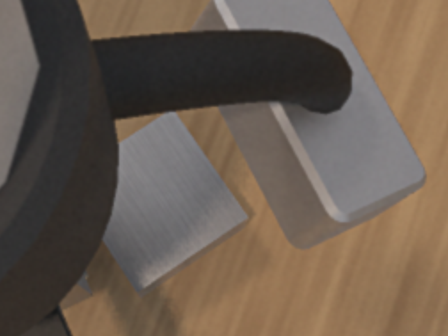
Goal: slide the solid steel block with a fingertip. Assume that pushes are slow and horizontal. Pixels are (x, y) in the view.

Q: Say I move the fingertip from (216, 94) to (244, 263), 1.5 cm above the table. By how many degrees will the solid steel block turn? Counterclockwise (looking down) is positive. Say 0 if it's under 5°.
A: -21
